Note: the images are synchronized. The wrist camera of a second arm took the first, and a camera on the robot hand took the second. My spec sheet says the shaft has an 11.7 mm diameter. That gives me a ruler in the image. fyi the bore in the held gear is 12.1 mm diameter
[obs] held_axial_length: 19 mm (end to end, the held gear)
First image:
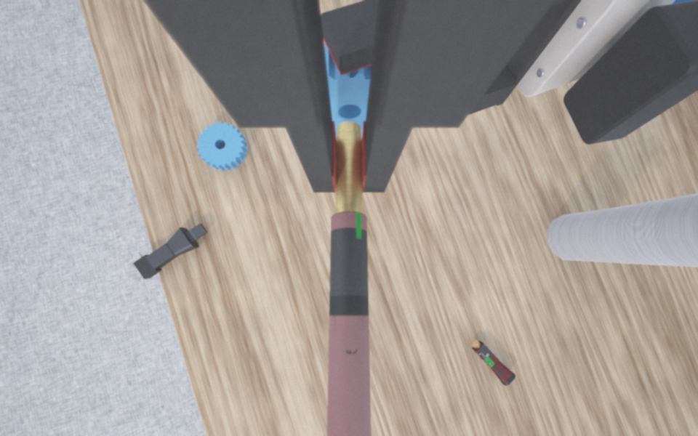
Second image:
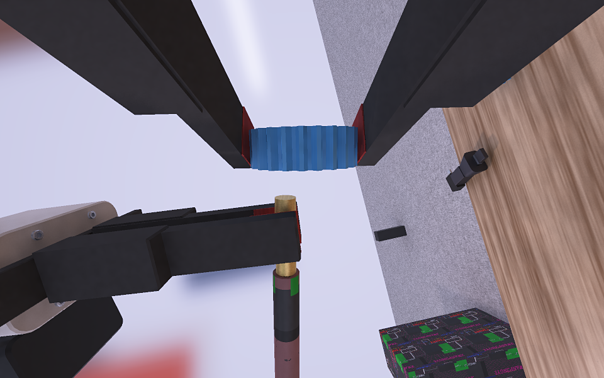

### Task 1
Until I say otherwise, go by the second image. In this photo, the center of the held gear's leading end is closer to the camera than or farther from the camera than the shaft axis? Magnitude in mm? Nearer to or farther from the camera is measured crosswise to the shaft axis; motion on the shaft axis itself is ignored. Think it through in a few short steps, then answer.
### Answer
The second image: leading end at (303, 165), shaft at (285, 197)
The first image: leading end at (349, 111), shaft at (348, 128)
Let g be the gap along the axis, d the offset away from the second image's camera, and s the offset to the right in the second image
s ≈ 10.1 mm
In the second image it looks 16.4 mm out along the axis: 0.97 g + 0.23 d - 0.01 s = 16.4
In the first image it looks 0.3 mm across the axis (right is positive): -1.0 d - 0.03 s = 0.3
Solving: g = 17.2 mm, d = -0.6 mm
Answer: Closer, 0.6 mm

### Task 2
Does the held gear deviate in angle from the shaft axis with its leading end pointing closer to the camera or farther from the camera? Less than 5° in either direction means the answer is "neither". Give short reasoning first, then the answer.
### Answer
If it were straight, the held gear would be seen about 84° from end-on
It's seen about 85° from end-on
Its tail end leans 85 - 84 = 1° farther from the camera, so its leading end points closer to the camera
Answer: neither

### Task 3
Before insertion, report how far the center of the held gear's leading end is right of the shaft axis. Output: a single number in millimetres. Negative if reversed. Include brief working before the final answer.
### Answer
Leading end at (303, 165), shaft at (285, 197)
Gap along the axis ≈ 17.1 mm
Pushed straight on, it lands at (303, 197)
Its miss has a component of 18.6 px right
Scale that way ≈ 1.84 px/mm
Offset = 18.6 / 1.84 = 10.1 mm
Answer: 10.1

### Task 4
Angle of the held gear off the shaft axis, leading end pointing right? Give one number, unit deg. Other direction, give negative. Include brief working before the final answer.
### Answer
Leading end at (303, 165)
10 mm back along its center line: (303, 146)
If it were straight, that would be at (304, 146)
The difference has a component of 0.4 px left
At about 1.91 px/mm, that's 0.4 / 1.91 = 0.2 mm
Its tail end leans asin(0.2 / 10) = 1° that way, so its leading end points right
Answer: 1
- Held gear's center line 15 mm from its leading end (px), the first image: (348, 87)
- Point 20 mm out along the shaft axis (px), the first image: (348, 93)
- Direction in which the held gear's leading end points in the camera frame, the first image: [0.03, 0.96, -0.28]
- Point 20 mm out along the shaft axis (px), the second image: (284, 160)
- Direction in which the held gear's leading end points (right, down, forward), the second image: [0.02, 0.99, 0.17]
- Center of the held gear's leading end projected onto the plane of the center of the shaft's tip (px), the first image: (349, 140)

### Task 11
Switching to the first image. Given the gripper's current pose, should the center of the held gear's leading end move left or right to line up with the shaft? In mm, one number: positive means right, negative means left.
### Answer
-0.3

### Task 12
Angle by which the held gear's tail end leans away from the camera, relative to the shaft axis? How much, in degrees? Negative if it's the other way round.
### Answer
-1
